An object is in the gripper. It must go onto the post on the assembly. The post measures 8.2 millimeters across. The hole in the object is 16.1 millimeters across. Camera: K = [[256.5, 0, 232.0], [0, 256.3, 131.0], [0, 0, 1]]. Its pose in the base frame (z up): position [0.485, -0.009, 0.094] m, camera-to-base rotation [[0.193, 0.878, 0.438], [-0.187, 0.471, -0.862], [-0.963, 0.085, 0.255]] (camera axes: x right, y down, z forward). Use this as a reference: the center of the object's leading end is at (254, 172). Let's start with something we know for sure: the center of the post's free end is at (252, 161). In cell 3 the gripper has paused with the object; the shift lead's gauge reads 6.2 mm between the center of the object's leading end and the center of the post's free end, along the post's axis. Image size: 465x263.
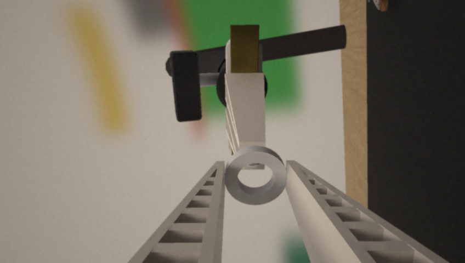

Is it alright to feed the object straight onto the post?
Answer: Yes. It's lined up and straight, so push it straight on.
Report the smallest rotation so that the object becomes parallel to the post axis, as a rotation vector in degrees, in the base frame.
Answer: [0, 0, 0]
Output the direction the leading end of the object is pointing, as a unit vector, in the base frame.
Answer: [0.07, -0.98, 0.20]
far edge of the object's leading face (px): (258, 196)
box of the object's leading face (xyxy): [225, 145, 284, 196]
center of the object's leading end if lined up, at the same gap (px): (253, 168)
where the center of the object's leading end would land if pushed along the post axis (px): (253, 165)
